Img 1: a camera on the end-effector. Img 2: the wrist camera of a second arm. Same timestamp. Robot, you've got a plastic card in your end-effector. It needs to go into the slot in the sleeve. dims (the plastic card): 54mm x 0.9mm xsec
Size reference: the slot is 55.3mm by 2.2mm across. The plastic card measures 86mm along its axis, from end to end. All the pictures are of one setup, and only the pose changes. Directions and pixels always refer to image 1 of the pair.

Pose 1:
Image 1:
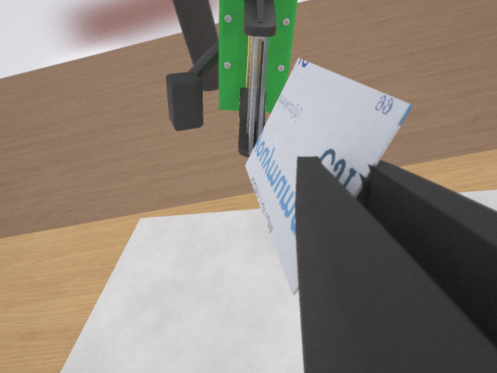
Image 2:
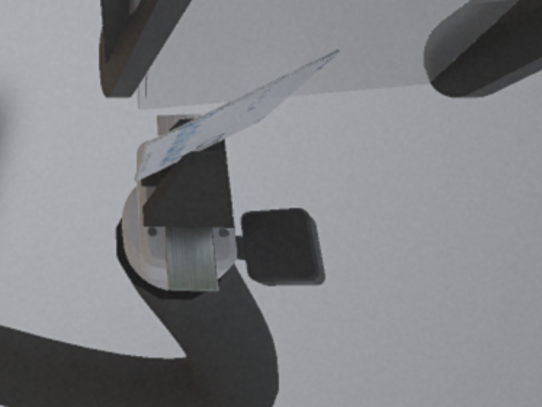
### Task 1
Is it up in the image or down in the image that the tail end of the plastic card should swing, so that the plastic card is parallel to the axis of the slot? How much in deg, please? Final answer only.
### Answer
up, 2°
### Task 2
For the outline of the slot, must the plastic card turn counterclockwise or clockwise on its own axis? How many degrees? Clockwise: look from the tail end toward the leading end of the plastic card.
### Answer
counterclockwise, 22°
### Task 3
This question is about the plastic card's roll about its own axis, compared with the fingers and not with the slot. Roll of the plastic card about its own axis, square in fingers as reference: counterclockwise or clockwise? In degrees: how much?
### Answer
clockwise, 26°
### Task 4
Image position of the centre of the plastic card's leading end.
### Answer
[271, 114]
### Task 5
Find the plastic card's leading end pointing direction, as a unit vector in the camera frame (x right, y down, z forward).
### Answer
[-0.15, -0.39, 0.91]

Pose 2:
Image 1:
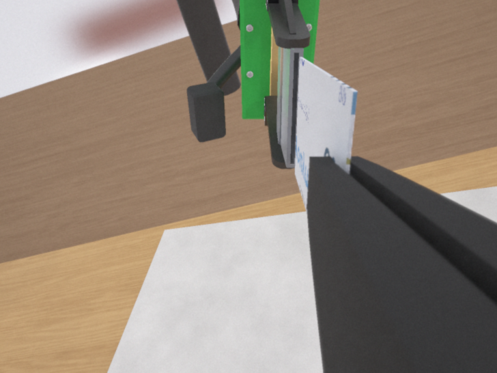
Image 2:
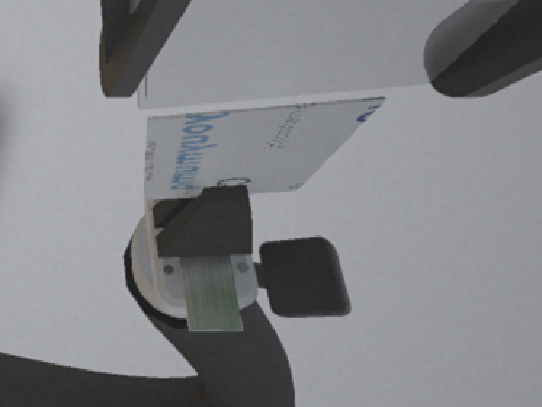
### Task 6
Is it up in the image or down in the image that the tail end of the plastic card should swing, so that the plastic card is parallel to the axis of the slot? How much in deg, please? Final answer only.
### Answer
0°
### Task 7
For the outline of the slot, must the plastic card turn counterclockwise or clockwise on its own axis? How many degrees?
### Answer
0°
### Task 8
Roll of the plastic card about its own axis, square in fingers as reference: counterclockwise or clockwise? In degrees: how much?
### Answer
0°
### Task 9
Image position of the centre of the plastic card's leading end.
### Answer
[298, 118]
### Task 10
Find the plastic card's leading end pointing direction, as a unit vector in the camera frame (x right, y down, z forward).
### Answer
[0.01, -0.37, 0.93]
